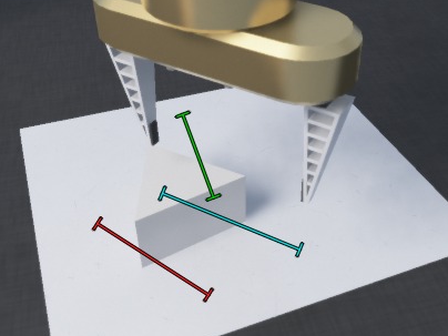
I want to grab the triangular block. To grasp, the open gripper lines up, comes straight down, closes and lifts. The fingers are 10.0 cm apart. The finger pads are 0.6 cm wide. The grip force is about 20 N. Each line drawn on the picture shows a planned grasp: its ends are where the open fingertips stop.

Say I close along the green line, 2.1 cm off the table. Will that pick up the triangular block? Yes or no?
No
